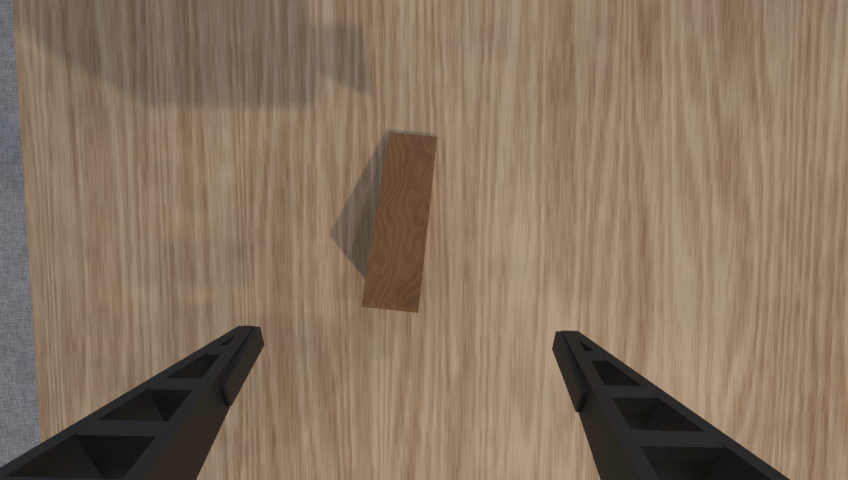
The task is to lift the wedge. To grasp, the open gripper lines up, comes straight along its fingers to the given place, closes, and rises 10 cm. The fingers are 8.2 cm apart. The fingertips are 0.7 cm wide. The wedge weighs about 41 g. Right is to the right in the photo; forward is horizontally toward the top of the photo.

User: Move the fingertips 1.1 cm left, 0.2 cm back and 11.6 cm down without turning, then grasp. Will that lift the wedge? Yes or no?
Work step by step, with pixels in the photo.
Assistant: Open fingertips: [329, 277] and [470, 279]
Their height above the table: 1.4 cm
Way in: clear.
The fingers overlap it by 3.2 cm from their tips.
Width at the pads: 2.9 cm
Once gripped, the pads press on it head-on.
Weight: about 41 g
Center of mass: [400, 239]
The pads can hold that.
Answer: Yes

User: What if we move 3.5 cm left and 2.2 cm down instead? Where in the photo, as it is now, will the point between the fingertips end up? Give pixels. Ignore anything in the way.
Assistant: [307, 317]

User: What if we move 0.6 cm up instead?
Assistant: [406, 344]
